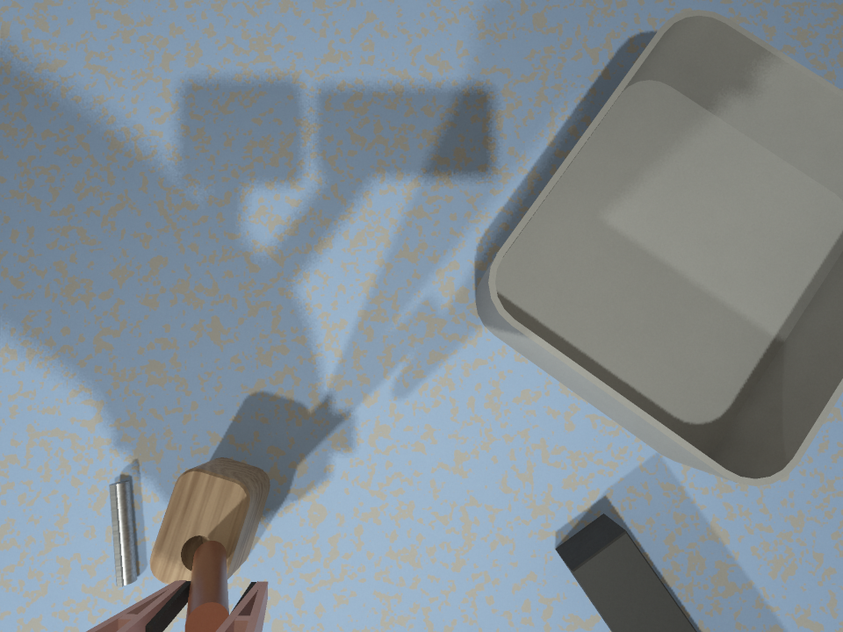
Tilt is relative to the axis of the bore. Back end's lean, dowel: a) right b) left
a
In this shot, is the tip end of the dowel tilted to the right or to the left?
It's tilted to the left.
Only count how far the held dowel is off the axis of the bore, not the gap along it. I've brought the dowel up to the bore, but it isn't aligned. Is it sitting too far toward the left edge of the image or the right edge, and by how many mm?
The right edge, 5 mm
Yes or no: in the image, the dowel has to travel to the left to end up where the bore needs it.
Yes
